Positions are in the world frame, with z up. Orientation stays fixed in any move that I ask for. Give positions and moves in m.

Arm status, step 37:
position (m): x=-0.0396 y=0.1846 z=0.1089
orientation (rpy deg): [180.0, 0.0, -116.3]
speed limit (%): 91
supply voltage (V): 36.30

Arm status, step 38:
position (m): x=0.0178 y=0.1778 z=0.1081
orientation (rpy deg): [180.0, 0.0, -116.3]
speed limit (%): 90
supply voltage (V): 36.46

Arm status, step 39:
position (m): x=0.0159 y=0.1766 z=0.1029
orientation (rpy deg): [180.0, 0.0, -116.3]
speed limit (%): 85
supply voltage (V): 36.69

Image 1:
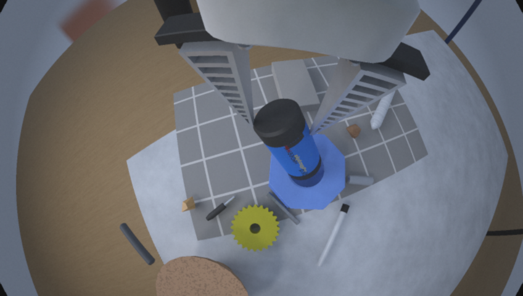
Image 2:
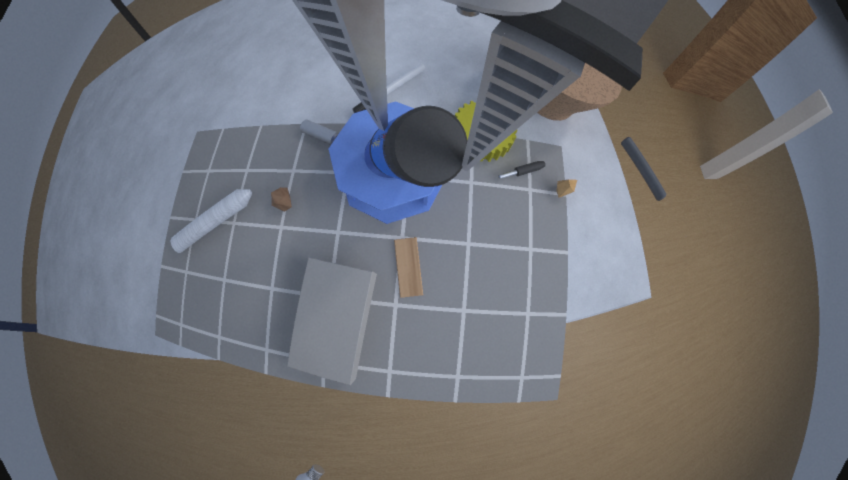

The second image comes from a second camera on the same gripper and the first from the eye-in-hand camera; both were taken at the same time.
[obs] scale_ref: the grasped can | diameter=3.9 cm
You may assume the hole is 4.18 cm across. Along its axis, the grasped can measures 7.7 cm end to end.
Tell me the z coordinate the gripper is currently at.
0.1029 m
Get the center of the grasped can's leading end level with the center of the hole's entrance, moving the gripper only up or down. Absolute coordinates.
x=0.0159 y=0.1766 z=0.0899
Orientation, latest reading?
[180.0, 0.0, -116.3]
